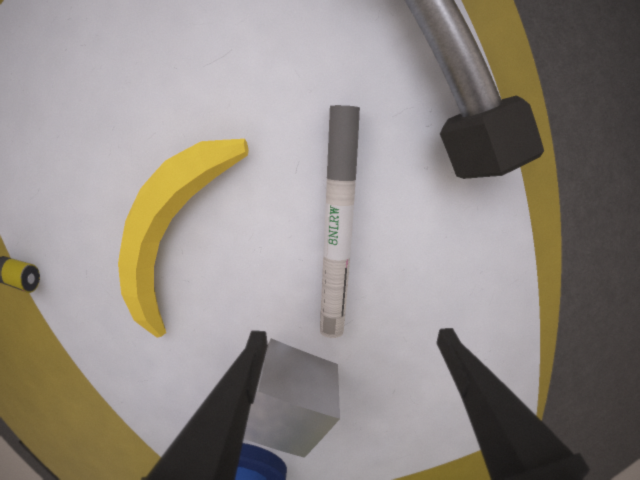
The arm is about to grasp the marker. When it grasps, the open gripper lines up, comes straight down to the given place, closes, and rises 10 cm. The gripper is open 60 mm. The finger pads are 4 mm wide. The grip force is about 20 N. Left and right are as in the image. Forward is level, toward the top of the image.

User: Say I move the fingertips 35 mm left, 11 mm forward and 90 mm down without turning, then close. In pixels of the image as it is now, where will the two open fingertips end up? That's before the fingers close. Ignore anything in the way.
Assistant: (234, 230) and (334, 230)

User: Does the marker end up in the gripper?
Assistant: No

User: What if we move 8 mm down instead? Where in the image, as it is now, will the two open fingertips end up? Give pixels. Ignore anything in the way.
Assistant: (270, 326) and (431, 324)

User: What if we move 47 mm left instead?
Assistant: (148, 328) and (304, 339)

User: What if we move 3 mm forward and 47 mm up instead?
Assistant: (236, 443) and (489, 432)

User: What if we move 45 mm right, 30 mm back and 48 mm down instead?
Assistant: (372, 330) and (476, 325)
